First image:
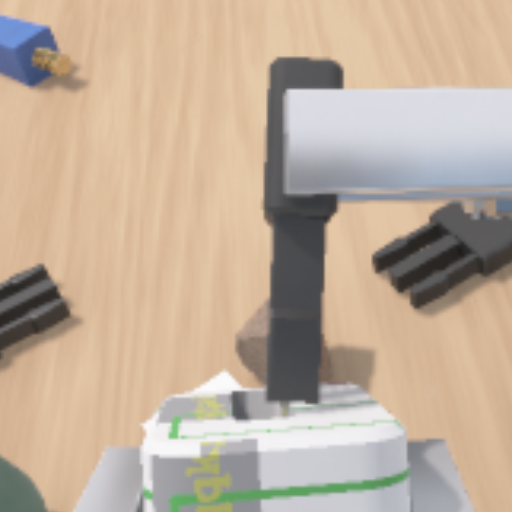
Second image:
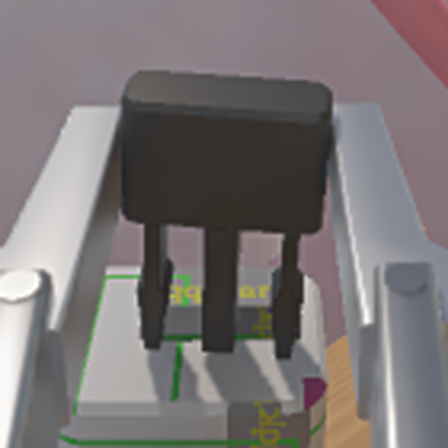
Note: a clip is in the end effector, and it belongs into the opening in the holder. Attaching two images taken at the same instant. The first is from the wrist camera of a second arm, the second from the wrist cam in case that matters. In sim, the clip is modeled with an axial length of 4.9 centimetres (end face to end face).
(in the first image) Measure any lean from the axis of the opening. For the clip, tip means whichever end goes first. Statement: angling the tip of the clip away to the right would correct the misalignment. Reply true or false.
true

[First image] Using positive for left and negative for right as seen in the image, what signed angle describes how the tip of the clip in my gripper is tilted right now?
5°

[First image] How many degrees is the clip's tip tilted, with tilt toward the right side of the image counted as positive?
-5°

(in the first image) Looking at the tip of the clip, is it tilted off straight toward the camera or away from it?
Toward

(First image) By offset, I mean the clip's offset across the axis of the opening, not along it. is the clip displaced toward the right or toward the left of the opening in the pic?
toward the right

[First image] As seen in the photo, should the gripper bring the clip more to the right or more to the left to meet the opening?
It should bring it more to the left.

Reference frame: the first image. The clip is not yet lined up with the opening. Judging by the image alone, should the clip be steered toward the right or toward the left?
Toward the left
